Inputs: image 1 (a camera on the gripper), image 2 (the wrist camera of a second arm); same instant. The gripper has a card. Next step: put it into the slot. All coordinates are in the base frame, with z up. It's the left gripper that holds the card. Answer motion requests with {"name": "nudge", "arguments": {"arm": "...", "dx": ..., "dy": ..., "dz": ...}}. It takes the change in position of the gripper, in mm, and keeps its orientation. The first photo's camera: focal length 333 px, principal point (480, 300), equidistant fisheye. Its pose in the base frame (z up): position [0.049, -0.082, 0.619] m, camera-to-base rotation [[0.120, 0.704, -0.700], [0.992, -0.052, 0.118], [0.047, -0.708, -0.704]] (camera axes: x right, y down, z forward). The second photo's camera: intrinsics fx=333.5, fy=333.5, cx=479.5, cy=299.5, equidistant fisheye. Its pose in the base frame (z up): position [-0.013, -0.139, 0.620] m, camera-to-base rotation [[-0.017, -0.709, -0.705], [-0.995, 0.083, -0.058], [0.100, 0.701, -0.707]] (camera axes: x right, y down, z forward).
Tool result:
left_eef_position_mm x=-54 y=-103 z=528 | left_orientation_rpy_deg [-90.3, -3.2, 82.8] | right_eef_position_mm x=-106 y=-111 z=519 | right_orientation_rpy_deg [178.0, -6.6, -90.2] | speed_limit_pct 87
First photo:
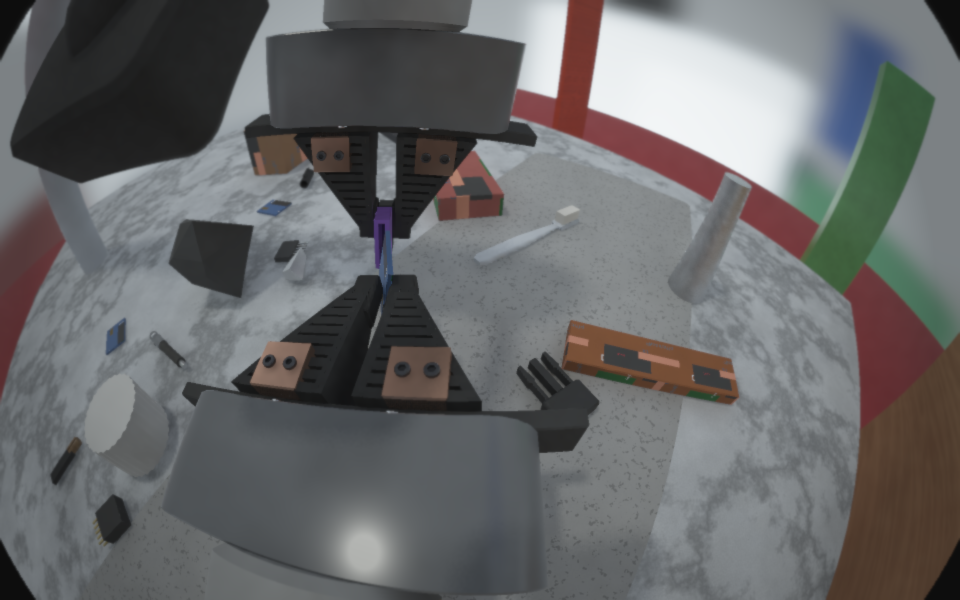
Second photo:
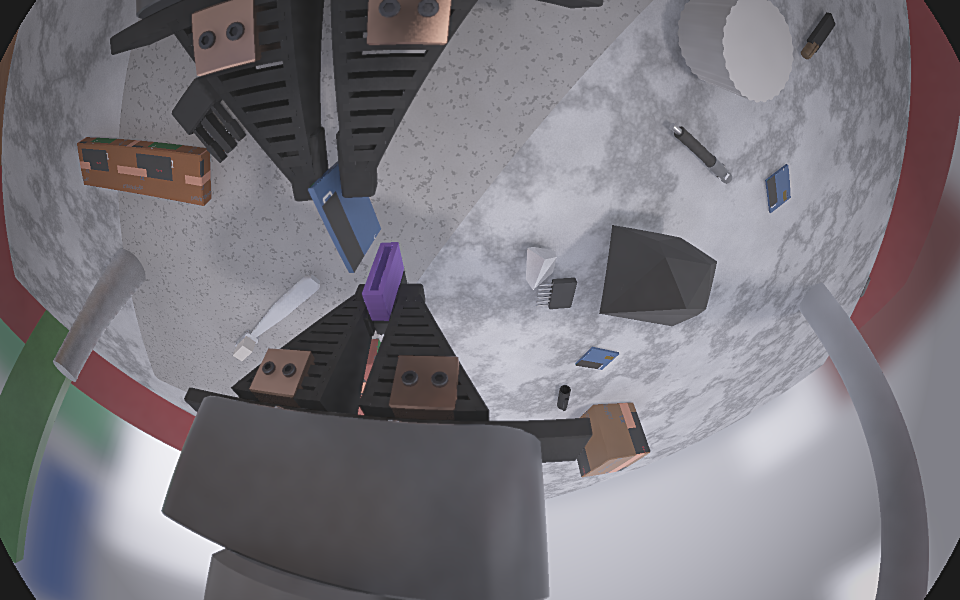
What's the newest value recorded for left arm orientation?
[-90.3, -3.2, 82.8]
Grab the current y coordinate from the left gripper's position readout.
-103
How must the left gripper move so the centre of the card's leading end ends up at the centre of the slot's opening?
{"name": "nudge", "arguments": {"arm": "left", "dx": -11, "dy": -3, "dz": -4}}
